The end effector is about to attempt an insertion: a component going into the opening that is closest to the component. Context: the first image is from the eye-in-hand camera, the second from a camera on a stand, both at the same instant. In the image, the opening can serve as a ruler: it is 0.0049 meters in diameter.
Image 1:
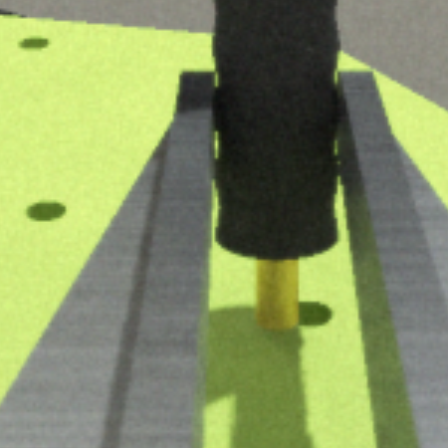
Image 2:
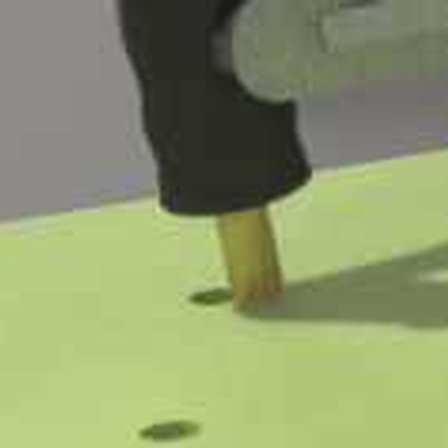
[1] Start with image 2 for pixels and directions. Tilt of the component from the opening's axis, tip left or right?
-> Right
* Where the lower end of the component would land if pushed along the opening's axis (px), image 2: (259, 299)
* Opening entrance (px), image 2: (217, 296)
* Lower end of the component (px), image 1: (277, 321)
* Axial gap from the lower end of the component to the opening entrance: 0.4 mm
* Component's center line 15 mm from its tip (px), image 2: (221, 123)
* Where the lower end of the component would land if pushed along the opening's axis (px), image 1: (277, 324)
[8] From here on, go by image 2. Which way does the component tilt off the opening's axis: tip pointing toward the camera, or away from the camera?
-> Away
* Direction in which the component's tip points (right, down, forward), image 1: [0.01, 0.97, 0.24]
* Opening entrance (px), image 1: (310, 313)
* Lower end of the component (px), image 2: (259, 294)
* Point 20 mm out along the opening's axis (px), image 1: (313, 142)
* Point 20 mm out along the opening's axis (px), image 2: (194, 59)
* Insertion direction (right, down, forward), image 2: [0.08, 0.93, 0.37]
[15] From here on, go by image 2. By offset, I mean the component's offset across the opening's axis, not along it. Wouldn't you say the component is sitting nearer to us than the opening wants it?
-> Yes
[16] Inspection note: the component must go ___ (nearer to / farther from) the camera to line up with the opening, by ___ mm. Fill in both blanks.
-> Farther from, 2.0 mm
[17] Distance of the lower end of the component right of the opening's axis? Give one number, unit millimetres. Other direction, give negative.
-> +3.5
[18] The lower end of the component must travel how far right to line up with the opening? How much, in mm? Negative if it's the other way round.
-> -3.5
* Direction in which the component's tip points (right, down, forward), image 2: [0.19, 0.88, 0.44]
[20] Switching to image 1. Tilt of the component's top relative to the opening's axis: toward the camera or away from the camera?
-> Away
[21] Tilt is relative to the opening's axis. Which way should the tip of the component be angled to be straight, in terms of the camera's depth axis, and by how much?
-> Away from the camera, 8°
